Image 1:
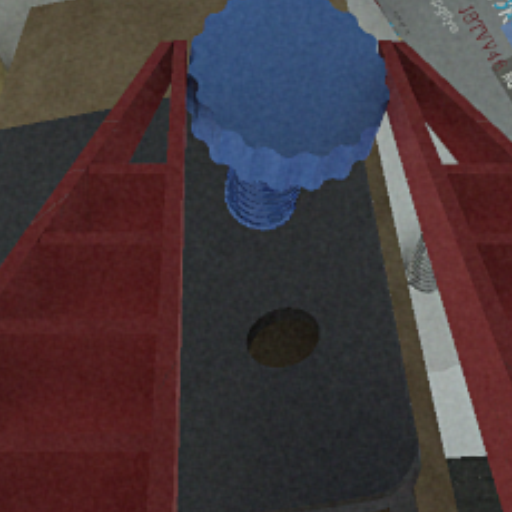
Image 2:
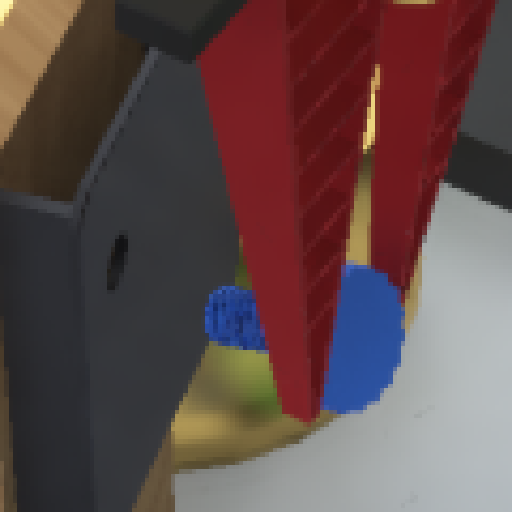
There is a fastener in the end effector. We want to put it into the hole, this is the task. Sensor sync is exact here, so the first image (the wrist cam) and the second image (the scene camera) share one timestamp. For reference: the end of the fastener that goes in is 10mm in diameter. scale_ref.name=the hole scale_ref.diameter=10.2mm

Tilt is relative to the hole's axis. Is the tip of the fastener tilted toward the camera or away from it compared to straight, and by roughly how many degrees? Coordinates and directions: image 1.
Away from the camera, 24.6°

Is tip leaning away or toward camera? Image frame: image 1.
away

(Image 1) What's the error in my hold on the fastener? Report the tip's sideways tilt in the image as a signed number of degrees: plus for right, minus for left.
-14.3°

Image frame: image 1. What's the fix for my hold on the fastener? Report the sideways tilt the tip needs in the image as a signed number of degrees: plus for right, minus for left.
14.3°

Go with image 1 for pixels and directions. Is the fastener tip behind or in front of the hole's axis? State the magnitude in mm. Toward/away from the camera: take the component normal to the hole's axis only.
5.4 mm behind

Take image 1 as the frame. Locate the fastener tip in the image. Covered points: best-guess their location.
[259, 197]

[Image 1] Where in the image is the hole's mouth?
[282, 336]

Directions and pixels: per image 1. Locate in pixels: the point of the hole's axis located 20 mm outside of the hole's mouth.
[251, 219]

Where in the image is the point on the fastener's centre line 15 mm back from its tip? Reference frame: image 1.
[274, 135]

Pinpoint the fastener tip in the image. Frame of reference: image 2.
[222, 314]

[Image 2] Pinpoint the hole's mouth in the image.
[117, 262]

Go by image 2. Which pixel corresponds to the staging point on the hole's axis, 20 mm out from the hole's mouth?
[232, 288]

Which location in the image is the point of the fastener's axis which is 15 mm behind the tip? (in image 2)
[291, 327]

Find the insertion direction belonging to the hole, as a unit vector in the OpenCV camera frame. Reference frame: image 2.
[-0.95, -0.21, 0.21]

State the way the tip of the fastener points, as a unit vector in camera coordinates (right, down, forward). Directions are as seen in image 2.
[-0.75, -0.14, 0.65]

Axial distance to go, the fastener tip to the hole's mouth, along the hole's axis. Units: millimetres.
18.6 mm

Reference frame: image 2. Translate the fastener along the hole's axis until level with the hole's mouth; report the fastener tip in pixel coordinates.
[116, 290]

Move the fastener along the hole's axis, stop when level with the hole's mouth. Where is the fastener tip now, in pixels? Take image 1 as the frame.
[287, 304]
